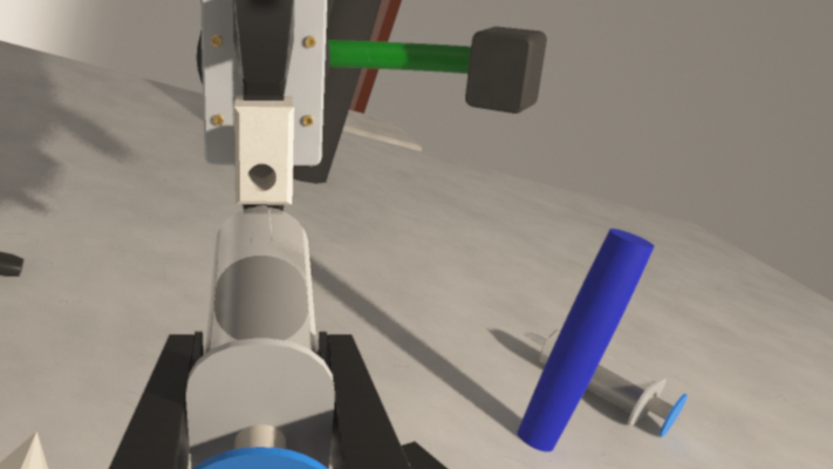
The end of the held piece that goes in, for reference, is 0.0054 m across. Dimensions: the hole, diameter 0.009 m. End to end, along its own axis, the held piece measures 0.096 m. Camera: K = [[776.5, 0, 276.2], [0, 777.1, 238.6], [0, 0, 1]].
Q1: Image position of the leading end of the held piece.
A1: (261, 211)
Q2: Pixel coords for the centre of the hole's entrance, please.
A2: (261, 177)
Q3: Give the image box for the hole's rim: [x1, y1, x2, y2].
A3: [247, 163, 276, 191]
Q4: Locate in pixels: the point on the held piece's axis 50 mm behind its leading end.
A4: (261, 332)
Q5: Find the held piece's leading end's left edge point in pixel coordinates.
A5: (253, 211)
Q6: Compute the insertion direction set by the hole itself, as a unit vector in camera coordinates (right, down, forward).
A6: [-0.02, -0.40, 0.92]
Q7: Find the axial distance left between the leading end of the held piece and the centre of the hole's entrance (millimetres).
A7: 29.5 mm
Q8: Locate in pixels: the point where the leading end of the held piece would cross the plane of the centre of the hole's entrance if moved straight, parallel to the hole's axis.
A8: (261, 176)
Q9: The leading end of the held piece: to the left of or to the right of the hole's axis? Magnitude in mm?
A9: 0.0 mm
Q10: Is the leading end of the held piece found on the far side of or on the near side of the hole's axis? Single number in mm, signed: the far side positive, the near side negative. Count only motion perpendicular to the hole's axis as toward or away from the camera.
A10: -0.4
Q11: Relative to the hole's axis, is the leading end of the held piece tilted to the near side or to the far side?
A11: Near side
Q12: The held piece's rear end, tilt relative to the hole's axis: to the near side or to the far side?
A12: Far side
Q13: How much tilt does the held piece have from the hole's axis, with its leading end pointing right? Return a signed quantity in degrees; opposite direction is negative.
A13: 0
